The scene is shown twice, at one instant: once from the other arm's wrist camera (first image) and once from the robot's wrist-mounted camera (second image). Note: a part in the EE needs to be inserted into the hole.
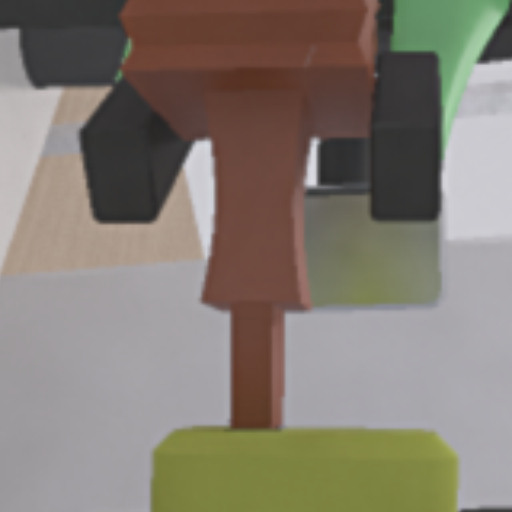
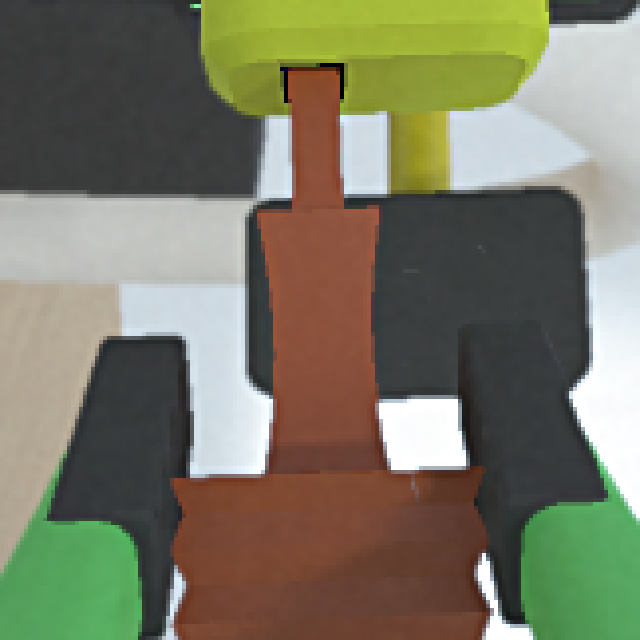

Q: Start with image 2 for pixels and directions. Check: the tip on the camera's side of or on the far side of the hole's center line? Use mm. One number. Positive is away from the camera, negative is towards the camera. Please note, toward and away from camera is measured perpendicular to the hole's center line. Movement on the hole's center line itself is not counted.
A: 0
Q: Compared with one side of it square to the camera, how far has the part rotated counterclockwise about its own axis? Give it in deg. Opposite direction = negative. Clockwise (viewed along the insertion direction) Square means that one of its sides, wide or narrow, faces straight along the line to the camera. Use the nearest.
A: 0.0
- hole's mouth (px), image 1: [257, 428]
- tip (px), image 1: [257, 427]
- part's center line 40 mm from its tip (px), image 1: [262, 54]
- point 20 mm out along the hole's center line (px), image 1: [260, 243]
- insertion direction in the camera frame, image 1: [-0.01, 1.00, 0.03]
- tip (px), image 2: [314, 85]
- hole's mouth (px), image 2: [314, 84]
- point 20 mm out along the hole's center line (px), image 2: [321, 302]
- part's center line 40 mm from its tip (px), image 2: [329, 540]
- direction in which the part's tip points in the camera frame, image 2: [-0.04, -0.97, 0.23]
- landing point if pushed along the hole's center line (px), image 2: [314, 84]
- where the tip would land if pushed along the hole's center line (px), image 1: [257, 428]
